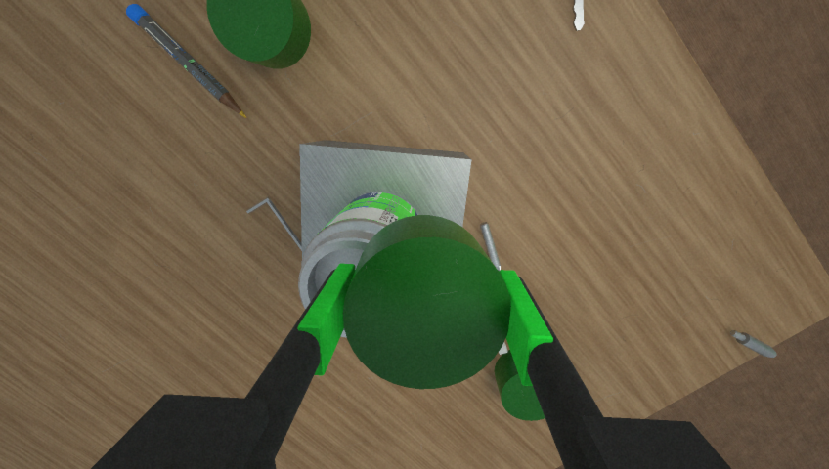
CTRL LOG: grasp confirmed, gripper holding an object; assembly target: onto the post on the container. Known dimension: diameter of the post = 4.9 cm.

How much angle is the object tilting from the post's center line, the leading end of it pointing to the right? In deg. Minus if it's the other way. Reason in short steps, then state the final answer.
Leading end at (422, 278)
30 mm back along its center line: (427, 315)
If it were straight, that would be at (420, 319)
The difference has a component of 5.2 px to the right
At about 3.08 px/mm, that's 5.2 / 3.08 = 1.7 mm
Its back end leans asin(1.7 / 30) = 3° that way, so its leading end points to the left
Final answer: -3

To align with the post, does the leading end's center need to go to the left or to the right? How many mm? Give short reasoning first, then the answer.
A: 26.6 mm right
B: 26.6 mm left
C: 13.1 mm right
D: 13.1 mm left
Leading end at (422, 278), post at (353, 292)
Gap along the axis ≈ 3.9 mm
Pushed straight on, it lands at (423, 274)
Its miss has a component of 62.4 px to the right
Scale that way ≈ 2.35 px/mm
Offset = 62.4 / 2.35 = 26.6 mm
Final answer: B

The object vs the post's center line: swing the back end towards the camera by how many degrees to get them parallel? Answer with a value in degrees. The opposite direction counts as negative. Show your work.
If it were straight, the object would be seen about 26° from end-on
It's seen about 23° from end-on
Its back end leans 26 - 23 = 3° nearer to the camera, so its leading end points further from the camera
Final answer: -3

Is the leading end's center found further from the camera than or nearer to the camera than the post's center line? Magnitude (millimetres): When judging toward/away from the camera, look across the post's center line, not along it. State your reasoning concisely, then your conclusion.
Leading end at (422, 278), post at (353, 292)
Gap along the axis ≈ 3.9 mm
Pushed straight on, it lands at (423, 274)
Its miss has a component of 34.6 px nearer to the camera
Scale that way ≈ 2.12 px/mm
Offset = 34.6 / 2.12 = 16.3 mm
Final answer: nearer, 16.3 mm

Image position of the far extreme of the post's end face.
(342, 336)

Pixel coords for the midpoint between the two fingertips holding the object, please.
(425, 285)

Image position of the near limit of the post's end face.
(365, 242)

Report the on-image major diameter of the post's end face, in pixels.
109 px

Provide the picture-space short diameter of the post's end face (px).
96 px

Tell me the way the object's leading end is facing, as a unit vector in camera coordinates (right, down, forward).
[-0.03, -0.26, 0.97]
